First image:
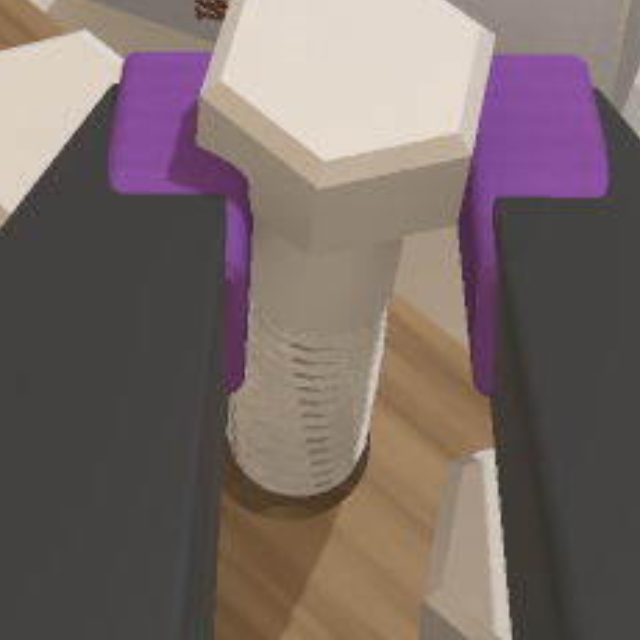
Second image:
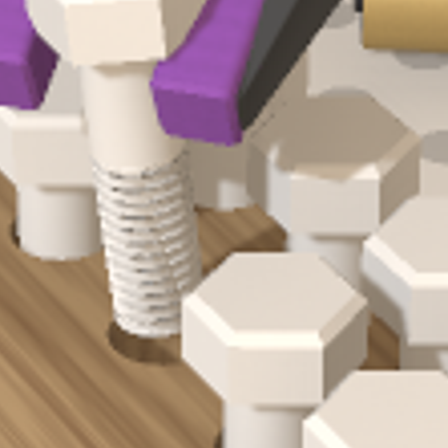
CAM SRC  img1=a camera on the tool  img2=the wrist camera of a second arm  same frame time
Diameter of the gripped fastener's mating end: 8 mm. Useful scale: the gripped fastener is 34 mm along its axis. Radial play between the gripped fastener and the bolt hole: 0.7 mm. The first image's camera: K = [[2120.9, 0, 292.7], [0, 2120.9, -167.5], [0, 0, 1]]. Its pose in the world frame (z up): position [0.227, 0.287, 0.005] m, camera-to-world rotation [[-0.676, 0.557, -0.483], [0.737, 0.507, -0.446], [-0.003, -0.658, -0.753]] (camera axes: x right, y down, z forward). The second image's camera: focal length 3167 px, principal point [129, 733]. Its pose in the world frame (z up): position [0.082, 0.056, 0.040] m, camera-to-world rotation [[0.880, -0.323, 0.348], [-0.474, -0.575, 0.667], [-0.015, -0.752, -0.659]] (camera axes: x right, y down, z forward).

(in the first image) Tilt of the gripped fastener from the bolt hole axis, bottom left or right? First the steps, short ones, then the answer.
Bottom at [295, 436]
30 mm back along its center line: [344, 107]
If it were straight, that would be at [294, 147]
The difference has a component of 51.0 px right
At about 21.5 px/mm, that's 51.0 / 21.5 = 2.4 mm
Its back end leans asin(2.4 / 30) = 5° that way, so its bottom points left
Final answer: left

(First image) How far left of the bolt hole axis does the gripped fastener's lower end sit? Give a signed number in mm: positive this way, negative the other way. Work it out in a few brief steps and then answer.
Bottom at [295, 436], bolt hole at [288, 442]
Gap along the axis ≈ 1.9 mm
Pushed straight in, it lands at [295, 450]
Its miss has a component of 7.0 px right
Scale that way ≈ 17.39 px/mm
Offset = 7.0 / 17.39 = 0.4 mm
Final answer: -0.4

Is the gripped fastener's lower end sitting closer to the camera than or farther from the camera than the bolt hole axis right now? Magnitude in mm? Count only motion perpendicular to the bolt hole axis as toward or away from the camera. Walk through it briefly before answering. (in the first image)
The first image: bottom at [295, 436], bolt hole at [288, 442]
The second image: bottom at [160, 310], bolt hole at [163, 333]
Let g be the gap along the axis, d the offset away from the first image's camera, and s the offset to the right in the first image
s ≈ 0.4 mm
In the first image it looks 0.3 mm out along the axis: 0.42 g + 0.91 d = 0.3
In the second image it looks 1.9 mm out along the axis: 0.83 g - 0.53 d + 0.18 s = 1.9
Solving: g = 1.9 mm, d = -0.5 mm
Final answer: closer, 0.5 mm

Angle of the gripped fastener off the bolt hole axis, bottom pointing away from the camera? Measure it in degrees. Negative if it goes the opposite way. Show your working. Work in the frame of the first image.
If it were straight, the gripped fastener would be seen about 25° from end-on
It's seen about 30° from end-on
Its back end leans 30 - 25 = 5° farther from the camera, so its bottom points closer to the camera
Final answer: -5
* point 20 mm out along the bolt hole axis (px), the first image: [286, 267]
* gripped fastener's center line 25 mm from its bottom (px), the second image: [125, 50]
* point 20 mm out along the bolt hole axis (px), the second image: [161, 121]
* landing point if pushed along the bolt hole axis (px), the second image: [160, 329]
